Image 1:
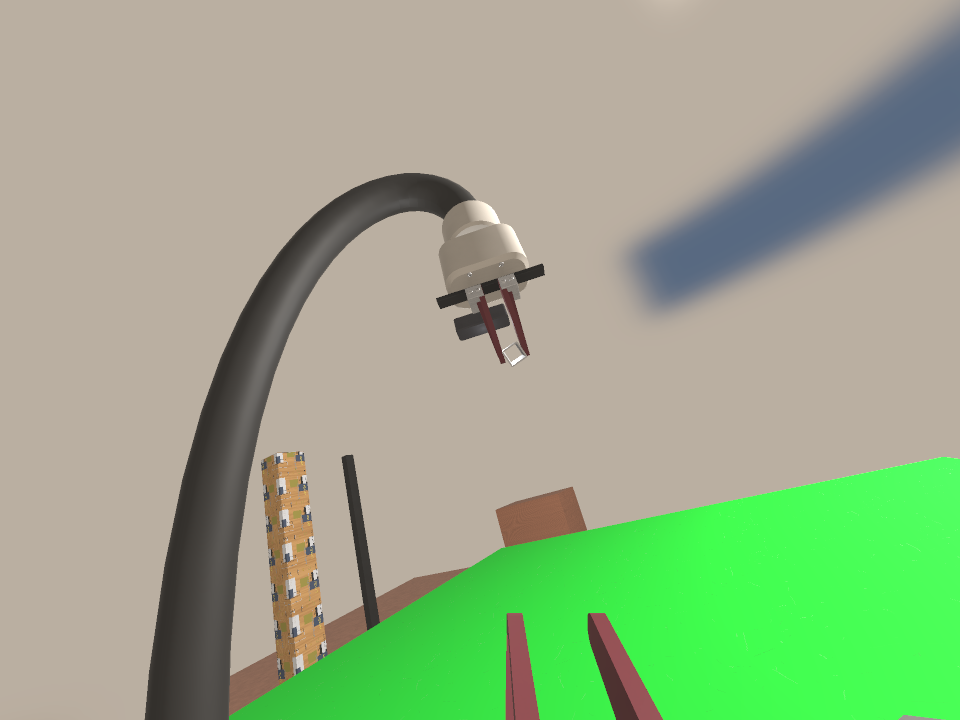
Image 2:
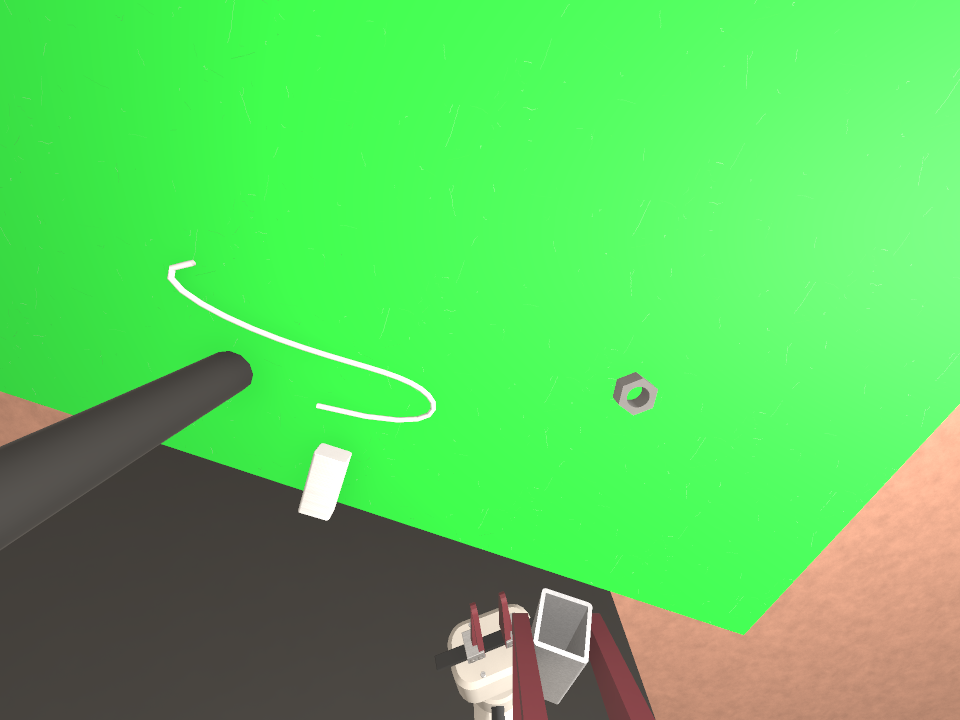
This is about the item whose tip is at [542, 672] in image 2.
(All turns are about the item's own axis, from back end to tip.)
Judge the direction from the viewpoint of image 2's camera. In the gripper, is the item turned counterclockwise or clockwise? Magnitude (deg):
17° clockwise
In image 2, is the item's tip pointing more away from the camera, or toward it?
away
